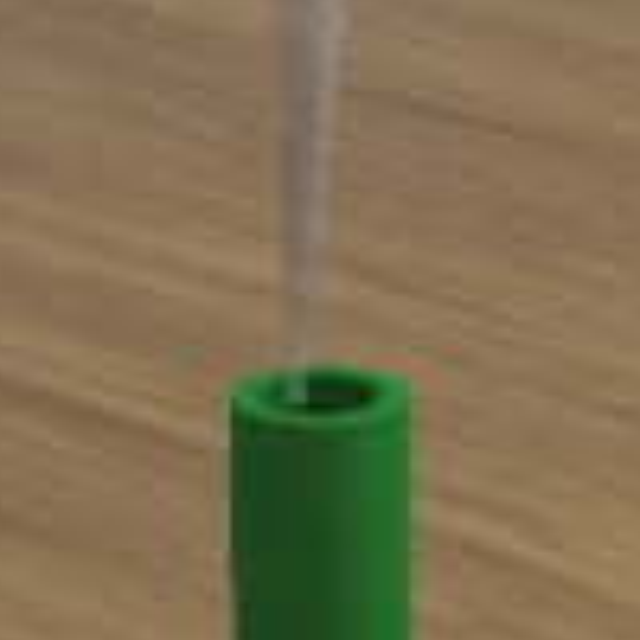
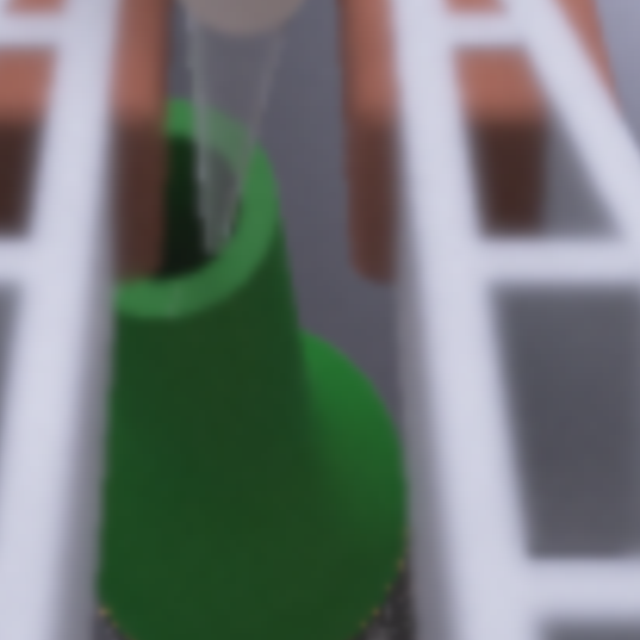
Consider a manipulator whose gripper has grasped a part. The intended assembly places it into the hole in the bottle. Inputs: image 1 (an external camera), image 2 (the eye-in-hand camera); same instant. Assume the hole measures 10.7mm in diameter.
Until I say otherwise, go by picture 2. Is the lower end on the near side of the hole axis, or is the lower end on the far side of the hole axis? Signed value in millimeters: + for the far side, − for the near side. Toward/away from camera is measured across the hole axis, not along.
-4

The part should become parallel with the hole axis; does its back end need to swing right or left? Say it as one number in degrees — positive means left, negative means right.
7

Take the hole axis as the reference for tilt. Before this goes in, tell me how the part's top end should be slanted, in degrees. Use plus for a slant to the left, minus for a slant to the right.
+7°
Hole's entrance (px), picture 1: [320, 394]
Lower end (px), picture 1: [295, 400]
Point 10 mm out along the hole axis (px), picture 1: [318, 282]
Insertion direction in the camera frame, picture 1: [0.01, 0.96, 0.27]
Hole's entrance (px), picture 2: [163, 205]
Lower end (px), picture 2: [215, 247]
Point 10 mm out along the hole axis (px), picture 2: [147, 145]
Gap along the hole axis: 1 mm
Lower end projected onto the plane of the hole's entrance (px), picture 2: [216, 253]
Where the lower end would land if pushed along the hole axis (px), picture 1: [295, 412]

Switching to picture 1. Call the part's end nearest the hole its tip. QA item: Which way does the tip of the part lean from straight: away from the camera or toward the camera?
The tip leans 7° away from the camera.
